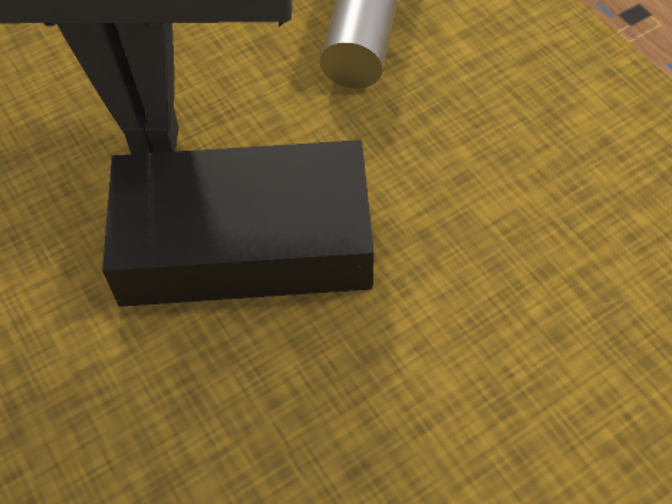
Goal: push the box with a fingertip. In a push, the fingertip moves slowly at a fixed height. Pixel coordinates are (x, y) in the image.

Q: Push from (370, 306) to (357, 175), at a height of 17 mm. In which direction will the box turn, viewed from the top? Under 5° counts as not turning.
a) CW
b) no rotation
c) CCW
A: c
